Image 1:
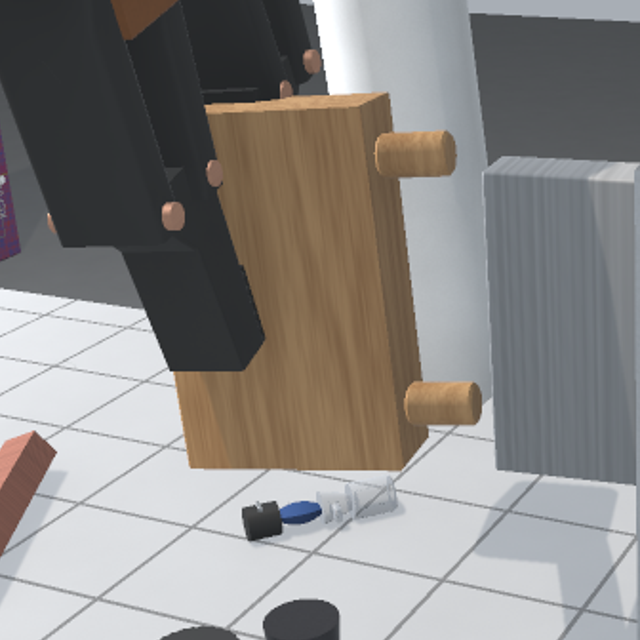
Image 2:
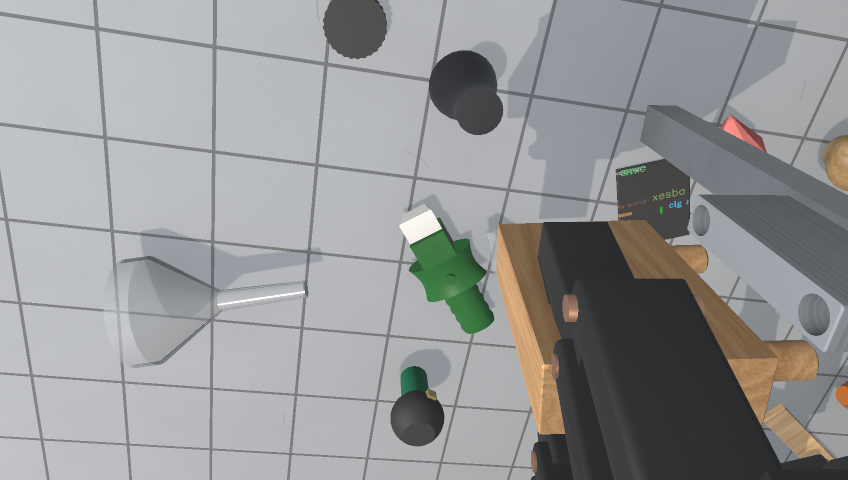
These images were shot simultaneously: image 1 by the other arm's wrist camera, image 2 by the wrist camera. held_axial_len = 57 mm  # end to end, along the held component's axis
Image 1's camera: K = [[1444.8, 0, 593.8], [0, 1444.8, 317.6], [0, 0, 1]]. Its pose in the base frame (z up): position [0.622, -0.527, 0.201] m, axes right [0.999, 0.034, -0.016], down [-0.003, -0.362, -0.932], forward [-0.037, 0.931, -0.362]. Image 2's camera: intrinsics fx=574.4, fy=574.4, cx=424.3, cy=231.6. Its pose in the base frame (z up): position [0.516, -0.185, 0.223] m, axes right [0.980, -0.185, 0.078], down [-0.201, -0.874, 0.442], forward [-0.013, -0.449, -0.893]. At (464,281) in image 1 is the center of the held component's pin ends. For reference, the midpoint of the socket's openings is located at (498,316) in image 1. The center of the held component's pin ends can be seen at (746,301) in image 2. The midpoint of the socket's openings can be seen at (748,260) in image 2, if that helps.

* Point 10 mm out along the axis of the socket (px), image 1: (448,312)
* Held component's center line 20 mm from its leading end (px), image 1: (361,283)
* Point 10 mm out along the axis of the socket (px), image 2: (711,260)
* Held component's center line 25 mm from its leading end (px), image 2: (644,304)
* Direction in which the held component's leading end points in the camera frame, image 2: [1.00, -0.03, -0.01]
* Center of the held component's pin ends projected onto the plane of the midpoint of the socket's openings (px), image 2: (762,301)
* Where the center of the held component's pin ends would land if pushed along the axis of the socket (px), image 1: (485,283)
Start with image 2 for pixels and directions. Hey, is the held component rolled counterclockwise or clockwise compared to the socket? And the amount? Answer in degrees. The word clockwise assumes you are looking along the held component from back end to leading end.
3° counterclockwise
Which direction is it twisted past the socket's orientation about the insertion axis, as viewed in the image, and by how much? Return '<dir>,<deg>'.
counterclockwise,3
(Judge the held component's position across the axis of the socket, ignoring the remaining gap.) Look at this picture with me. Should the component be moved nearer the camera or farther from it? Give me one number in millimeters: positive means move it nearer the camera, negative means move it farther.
-4.2 mm
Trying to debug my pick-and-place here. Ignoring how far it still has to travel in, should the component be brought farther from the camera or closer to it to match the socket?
Farther
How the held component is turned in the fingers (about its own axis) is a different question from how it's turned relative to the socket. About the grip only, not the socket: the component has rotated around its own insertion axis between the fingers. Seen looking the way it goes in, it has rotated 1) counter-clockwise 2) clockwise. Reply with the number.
1
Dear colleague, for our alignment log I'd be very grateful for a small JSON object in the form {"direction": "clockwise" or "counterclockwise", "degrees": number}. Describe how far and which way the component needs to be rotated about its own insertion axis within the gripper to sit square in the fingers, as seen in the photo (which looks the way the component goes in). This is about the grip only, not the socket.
{"direction": "clockwise", "degrees": 15}
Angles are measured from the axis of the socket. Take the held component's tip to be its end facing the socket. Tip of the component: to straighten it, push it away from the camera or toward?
Away
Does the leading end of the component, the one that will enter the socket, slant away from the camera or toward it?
toward
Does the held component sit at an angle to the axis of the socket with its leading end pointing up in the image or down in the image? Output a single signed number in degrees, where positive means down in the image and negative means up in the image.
-1
